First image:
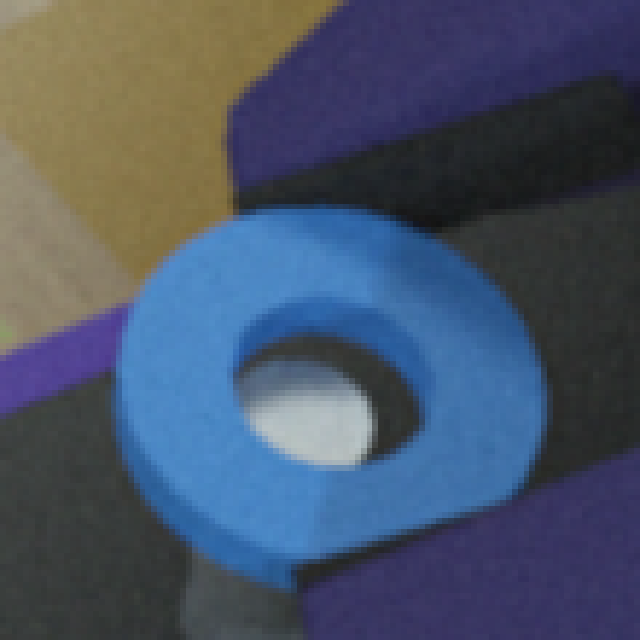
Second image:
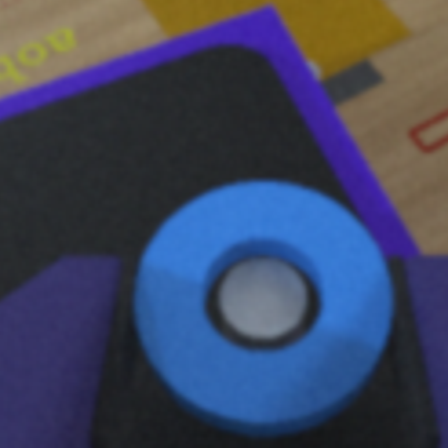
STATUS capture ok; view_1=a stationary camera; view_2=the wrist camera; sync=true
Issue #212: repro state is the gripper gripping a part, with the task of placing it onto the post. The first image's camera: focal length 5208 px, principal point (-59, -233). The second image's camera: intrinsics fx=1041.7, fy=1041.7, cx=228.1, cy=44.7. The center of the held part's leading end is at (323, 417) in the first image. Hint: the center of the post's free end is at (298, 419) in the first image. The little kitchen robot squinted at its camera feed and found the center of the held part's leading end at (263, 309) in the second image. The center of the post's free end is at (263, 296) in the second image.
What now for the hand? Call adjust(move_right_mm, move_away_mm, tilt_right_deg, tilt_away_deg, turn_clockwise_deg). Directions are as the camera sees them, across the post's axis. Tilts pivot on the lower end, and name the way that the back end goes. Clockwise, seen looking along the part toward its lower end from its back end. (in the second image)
adjust(0.0, 1.6, 0, 0, 0)
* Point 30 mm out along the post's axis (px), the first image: (362, 141)
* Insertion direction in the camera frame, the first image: [-0.08, 0.66, 0.75]
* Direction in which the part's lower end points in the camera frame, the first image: [-0.08, 0.66, 0.75]
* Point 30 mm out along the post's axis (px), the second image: (262, 152)
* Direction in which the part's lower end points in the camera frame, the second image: [0.03, 0.62, 0.78]
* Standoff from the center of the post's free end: 0.2 mm
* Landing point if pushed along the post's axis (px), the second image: (263, 310)
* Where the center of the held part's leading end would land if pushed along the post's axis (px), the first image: (323, 419)

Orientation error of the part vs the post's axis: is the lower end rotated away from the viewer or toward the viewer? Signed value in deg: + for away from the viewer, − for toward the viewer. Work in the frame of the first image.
0
